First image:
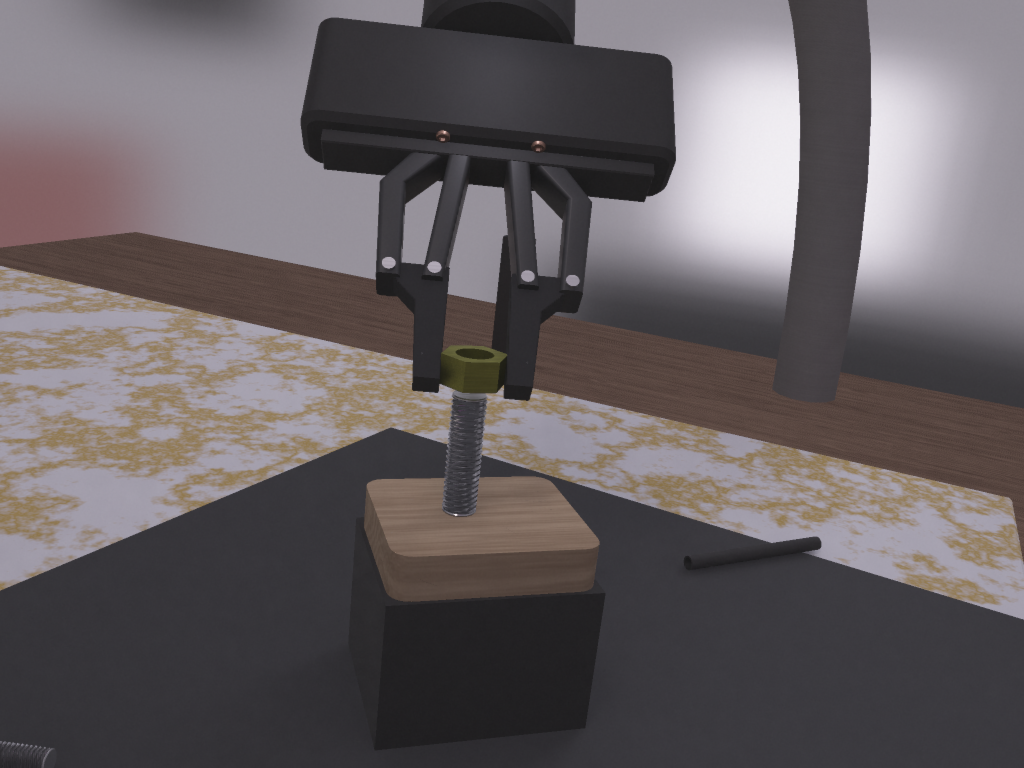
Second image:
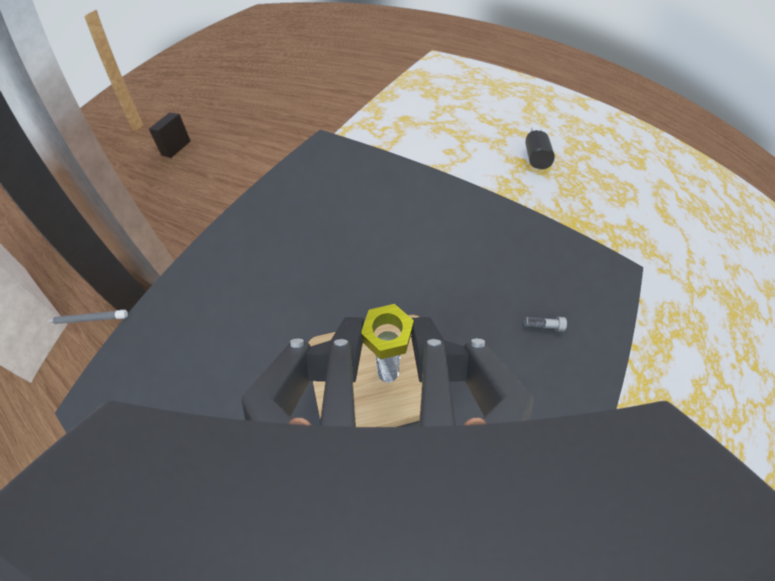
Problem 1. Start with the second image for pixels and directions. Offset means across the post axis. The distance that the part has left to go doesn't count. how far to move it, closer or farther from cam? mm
closer, 1 mm

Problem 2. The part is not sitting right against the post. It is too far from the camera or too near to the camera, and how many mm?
Too far from the camera, by 1 mm.

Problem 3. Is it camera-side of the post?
No.
